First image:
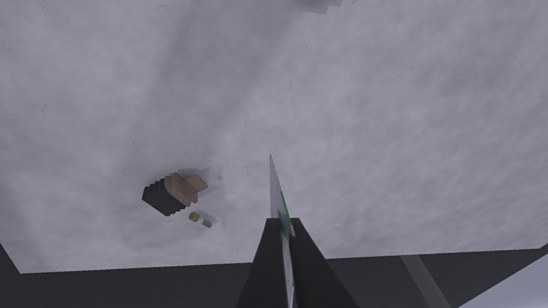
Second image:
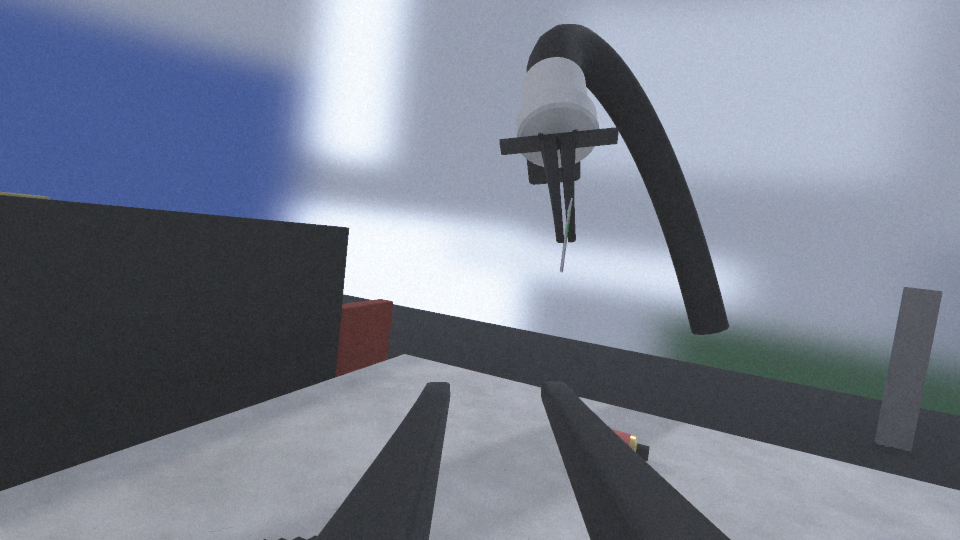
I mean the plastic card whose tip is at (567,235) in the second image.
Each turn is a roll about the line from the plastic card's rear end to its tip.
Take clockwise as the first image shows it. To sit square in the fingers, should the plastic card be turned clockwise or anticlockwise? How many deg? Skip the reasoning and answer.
10.5° clockwise
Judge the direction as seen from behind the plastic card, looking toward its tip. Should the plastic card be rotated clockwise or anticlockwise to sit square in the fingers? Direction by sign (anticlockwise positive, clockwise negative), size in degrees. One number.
-10.5
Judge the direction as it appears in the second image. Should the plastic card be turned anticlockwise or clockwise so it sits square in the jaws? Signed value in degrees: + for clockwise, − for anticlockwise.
-10.5
